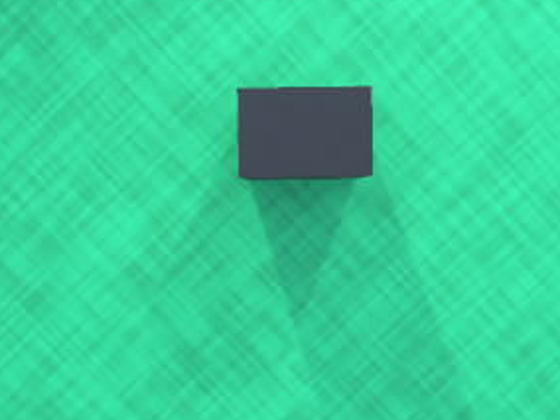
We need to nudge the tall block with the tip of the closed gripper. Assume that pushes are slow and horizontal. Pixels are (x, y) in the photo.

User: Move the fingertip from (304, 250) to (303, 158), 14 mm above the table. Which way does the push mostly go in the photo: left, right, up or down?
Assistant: up

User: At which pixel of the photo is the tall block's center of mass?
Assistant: (303, 138)

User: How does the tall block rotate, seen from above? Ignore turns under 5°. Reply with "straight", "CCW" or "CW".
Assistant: straight
